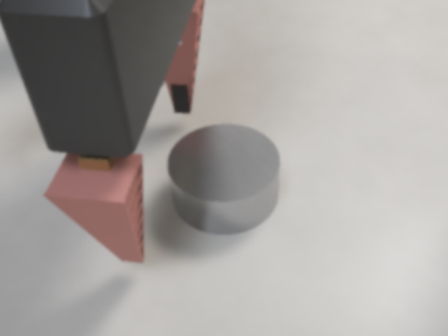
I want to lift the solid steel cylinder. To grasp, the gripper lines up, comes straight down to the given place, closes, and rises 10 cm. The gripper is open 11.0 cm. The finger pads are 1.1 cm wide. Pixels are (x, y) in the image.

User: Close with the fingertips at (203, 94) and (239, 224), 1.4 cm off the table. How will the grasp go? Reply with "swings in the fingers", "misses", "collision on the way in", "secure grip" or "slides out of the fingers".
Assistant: secure grip
